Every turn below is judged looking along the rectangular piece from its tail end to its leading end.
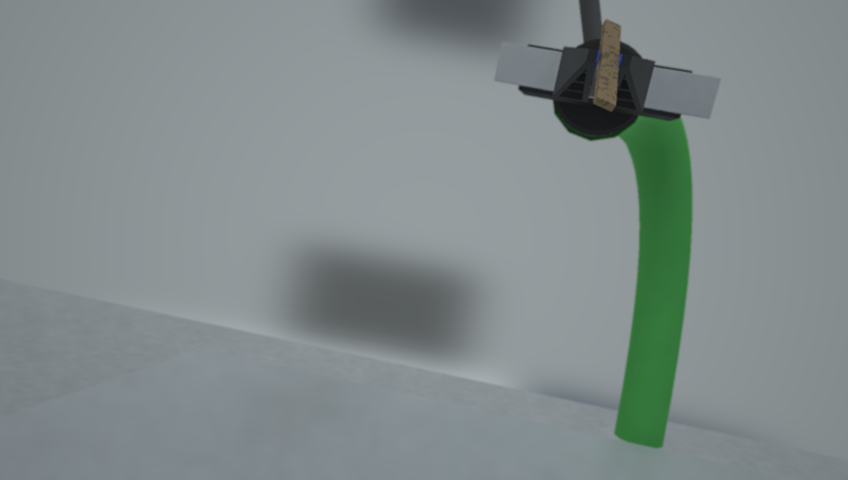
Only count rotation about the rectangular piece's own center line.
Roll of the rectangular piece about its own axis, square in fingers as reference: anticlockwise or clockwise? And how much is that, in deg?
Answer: anticlockwise, 18°
